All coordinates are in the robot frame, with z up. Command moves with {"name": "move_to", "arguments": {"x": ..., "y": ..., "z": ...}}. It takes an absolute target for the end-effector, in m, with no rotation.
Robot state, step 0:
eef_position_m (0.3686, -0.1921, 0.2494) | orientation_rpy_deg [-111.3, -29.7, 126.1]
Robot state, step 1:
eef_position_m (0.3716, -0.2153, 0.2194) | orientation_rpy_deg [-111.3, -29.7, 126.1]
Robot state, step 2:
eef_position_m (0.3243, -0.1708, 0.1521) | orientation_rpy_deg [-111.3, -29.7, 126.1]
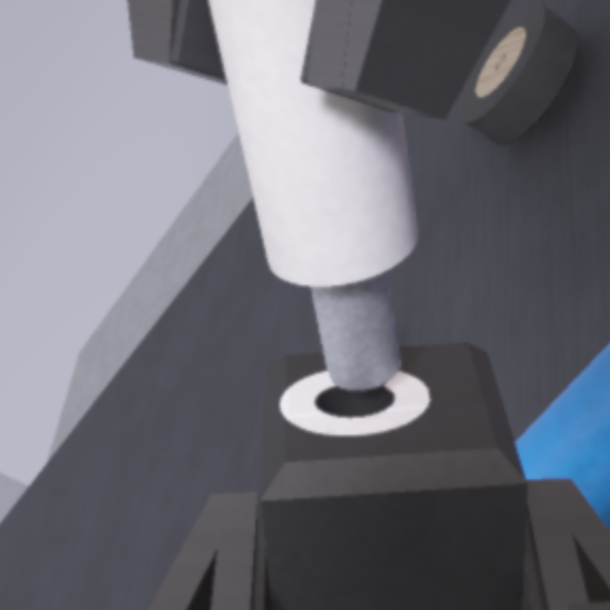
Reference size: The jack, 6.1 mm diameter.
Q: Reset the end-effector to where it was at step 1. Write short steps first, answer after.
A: Now at (0.3243, -0.1708, 0.1521)
Move by (0.0473, -0.0445, 0.0673)
x: 0.3243 + 0.0473 = 0.3716
y: -0.1708 - 0.0445 = -0.2153
z: 0.1521 + 0.0673 = 0.2194
Answer: {"name": "move_to", "arguments": {"x": 0.3716, "y": -0.2153, "z": 0.2194}}
